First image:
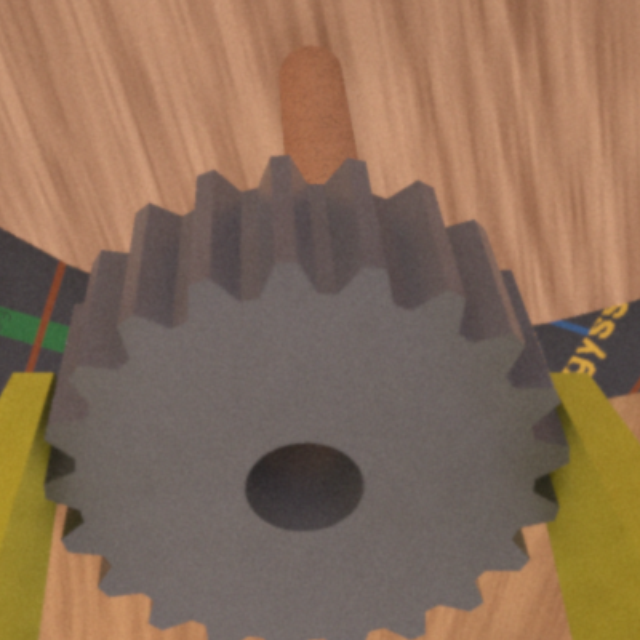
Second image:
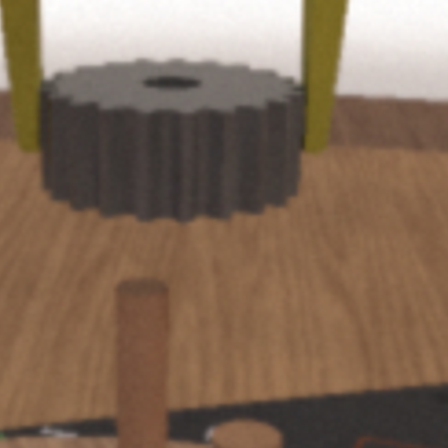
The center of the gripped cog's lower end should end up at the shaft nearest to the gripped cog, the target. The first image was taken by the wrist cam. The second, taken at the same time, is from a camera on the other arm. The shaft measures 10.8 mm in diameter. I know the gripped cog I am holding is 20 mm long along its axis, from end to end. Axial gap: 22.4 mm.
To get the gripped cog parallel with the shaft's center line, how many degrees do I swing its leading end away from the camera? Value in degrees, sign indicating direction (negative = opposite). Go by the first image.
-0.8

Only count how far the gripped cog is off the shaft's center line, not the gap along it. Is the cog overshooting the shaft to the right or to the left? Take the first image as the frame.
left

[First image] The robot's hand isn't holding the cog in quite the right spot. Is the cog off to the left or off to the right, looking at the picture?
It's off to the left.

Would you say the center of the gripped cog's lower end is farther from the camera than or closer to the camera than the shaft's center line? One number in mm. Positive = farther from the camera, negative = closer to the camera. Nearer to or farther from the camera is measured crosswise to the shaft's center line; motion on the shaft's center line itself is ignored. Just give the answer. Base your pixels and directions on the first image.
-2.2

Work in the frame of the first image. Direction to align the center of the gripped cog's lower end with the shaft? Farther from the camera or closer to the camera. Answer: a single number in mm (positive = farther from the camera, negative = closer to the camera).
2.2
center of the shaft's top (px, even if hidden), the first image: (334, 268)
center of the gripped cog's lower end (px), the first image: (296, 364)
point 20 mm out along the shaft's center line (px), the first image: (346, 362)
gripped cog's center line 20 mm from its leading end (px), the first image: (304, 485)
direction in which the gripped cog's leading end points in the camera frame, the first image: [0.00, -0.61, 0.79]
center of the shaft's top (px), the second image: (141, 286)
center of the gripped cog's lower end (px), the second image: (171, 183)
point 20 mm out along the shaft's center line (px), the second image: (141, 193)
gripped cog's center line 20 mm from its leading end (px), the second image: (171, 84)
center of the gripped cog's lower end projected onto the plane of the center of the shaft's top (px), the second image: (170, 289)
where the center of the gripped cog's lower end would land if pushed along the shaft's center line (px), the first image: (289, 258)

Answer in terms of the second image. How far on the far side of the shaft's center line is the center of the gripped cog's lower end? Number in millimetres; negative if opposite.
-1.5

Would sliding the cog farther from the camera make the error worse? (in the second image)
No
